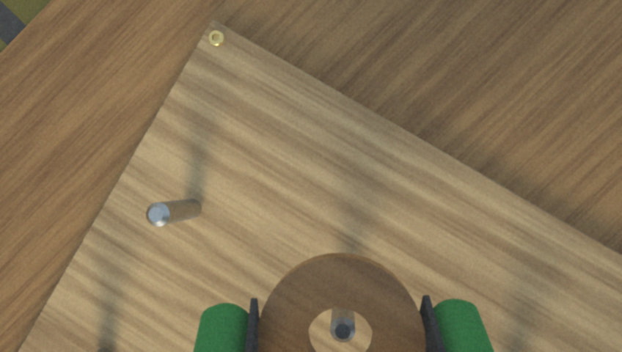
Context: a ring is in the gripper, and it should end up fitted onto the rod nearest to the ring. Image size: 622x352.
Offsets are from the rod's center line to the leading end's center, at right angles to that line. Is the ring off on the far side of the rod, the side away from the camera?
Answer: No

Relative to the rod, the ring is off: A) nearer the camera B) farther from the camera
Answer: A

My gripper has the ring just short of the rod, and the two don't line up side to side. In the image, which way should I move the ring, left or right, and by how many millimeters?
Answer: Right, 0.7 mm

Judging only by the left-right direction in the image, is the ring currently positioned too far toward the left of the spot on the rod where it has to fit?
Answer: Yes

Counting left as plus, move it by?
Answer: -0.7 mm
